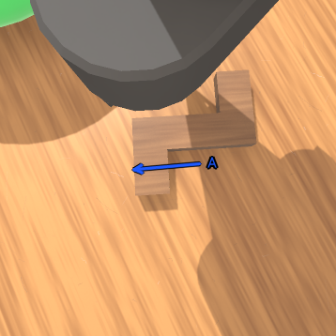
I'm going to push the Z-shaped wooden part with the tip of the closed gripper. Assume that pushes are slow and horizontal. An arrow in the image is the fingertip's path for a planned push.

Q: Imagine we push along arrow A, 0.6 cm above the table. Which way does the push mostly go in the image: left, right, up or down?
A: left

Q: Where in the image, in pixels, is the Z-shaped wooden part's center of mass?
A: (193, 132)

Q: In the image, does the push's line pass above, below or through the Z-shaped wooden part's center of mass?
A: Below it

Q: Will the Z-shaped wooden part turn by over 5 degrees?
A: Yes.
